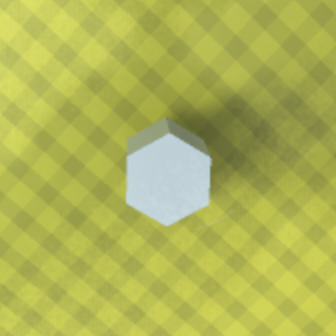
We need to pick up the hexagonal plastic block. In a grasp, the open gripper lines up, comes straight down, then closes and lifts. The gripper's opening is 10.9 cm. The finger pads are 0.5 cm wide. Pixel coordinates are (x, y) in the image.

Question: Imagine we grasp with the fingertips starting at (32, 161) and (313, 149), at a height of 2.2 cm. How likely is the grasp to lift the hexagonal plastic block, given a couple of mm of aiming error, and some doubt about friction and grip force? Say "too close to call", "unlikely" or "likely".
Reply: likely
